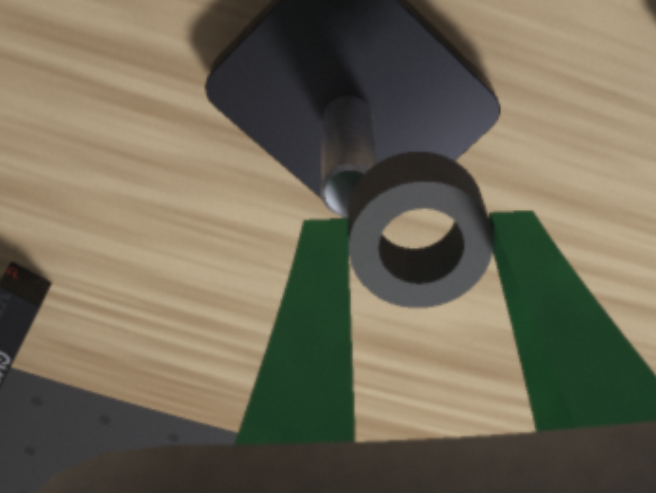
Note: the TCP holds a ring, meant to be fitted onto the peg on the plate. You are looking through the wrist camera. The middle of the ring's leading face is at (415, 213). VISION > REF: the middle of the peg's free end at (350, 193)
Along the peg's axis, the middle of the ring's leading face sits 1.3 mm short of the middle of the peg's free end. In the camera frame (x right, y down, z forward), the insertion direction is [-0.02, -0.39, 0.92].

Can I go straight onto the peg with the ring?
No. Move the ring 10 mm to the left and 4 mm toward the viewer. Then slide it straight on.

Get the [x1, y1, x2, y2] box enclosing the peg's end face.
[325, 170, 375, 215]

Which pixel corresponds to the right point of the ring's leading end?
(483, 205)
